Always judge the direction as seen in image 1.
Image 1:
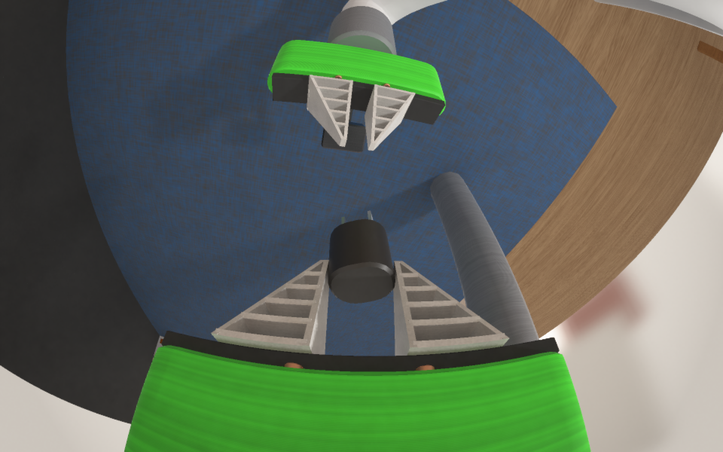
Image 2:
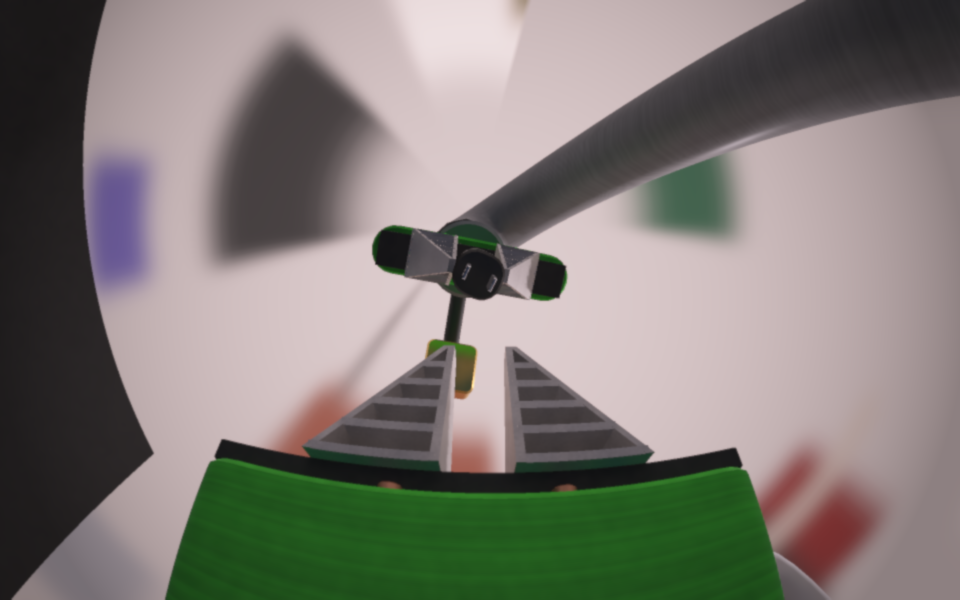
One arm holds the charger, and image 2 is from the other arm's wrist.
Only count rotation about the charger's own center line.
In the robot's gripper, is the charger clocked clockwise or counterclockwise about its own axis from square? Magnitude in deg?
counterclockwise, 14 deg
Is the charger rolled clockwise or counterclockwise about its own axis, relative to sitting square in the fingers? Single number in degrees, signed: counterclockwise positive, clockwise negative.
14
